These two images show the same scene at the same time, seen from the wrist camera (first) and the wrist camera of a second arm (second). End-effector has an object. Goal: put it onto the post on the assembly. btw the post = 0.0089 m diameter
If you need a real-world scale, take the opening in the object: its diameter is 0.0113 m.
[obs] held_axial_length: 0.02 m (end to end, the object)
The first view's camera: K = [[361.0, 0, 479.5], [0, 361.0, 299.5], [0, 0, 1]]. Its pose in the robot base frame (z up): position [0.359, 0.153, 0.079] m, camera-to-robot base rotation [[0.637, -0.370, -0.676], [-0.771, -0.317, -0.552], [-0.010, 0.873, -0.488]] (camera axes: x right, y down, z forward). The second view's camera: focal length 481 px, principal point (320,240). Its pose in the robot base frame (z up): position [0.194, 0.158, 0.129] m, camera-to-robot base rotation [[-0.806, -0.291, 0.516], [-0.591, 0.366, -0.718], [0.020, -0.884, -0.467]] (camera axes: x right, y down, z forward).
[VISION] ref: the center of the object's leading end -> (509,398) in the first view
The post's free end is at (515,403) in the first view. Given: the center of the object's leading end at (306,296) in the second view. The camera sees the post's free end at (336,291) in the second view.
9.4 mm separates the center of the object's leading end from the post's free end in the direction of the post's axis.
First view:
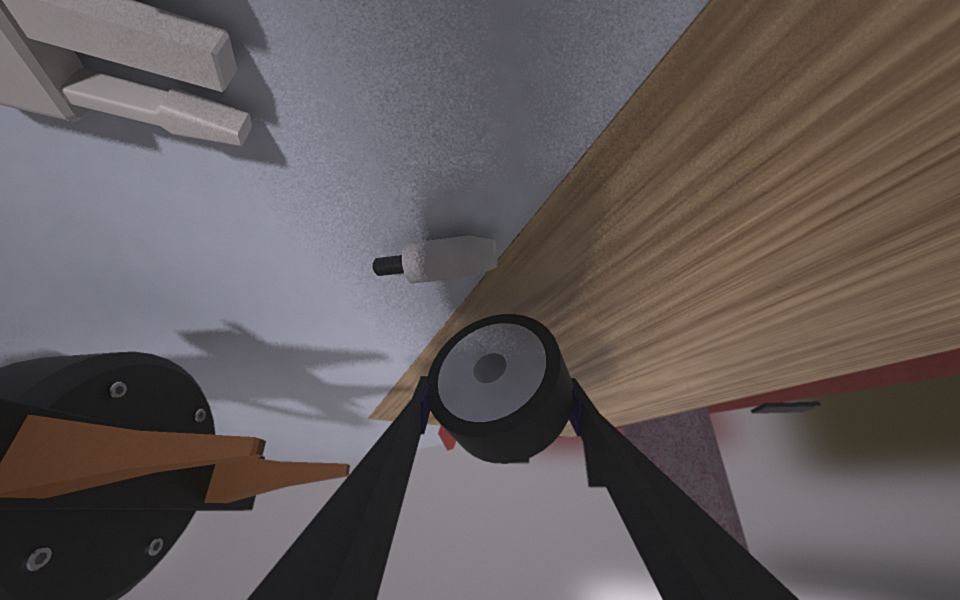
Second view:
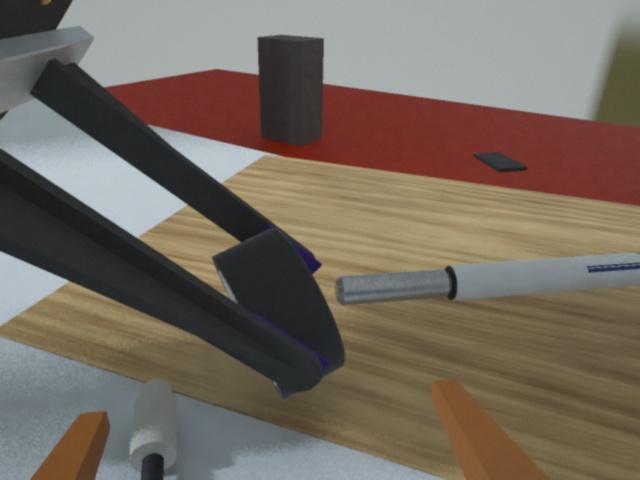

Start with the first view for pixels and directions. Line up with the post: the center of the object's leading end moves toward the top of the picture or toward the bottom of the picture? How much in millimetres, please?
up, 0.4 mm

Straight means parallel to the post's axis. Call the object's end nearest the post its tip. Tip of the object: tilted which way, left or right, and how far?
16° to the right

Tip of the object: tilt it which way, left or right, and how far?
16° to the left

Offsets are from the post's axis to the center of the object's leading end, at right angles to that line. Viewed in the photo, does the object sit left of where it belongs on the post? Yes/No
Yes

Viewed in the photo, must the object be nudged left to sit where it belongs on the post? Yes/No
No

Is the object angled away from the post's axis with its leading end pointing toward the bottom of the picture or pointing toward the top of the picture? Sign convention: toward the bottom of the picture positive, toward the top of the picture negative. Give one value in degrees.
16

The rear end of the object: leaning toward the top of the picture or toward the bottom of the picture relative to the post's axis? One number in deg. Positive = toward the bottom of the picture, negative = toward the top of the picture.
-16
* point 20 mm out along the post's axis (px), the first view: (514,389)
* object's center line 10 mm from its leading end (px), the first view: (500,383)
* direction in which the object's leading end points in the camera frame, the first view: [0.37, 0.68, 0.63]
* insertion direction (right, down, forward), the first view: [0.10, 0.49, 0.87]
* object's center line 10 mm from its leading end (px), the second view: (277,311)
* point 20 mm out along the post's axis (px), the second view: (270,296)
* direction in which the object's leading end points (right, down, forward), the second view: [0.87, -0.43, 0.25]
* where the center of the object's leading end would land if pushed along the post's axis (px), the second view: (337,293)
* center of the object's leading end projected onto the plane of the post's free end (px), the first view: (510,405)
